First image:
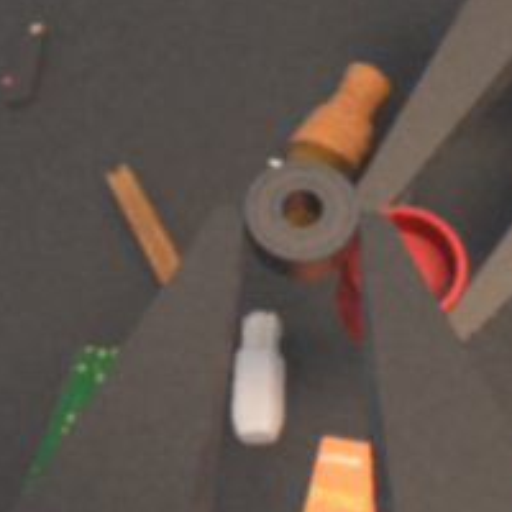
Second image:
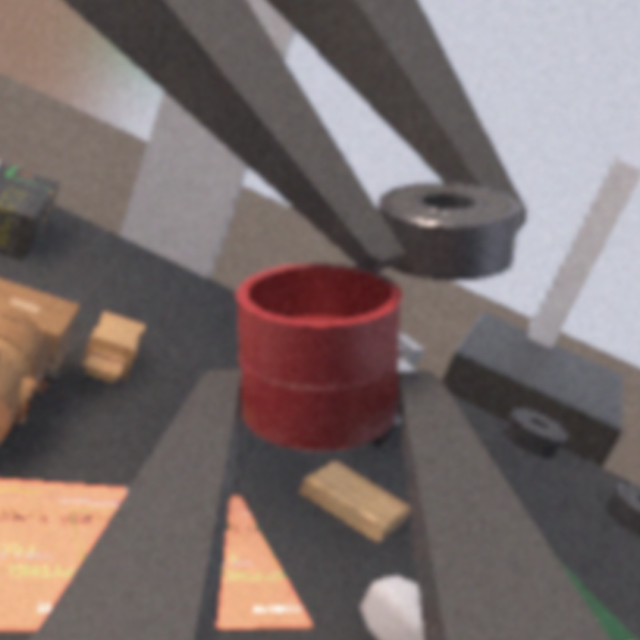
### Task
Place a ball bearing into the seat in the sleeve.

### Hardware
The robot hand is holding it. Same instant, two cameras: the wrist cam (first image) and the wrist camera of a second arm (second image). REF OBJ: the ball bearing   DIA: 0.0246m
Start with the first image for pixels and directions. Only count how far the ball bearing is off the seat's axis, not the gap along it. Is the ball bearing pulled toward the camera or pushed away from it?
pushed
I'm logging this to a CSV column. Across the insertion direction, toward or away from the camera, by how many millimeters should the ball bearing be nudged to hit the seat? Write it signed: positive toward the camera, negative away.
2.1
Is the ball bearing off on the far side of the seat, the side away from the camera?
Yes
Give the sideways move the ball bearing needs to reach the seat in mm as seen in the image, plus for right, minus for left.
+23.9 mm
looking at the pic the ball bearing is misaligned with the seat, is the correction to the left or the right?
to the right
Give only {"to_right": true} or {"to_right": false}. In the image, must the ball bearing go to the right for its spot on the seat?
{"to_right": true}
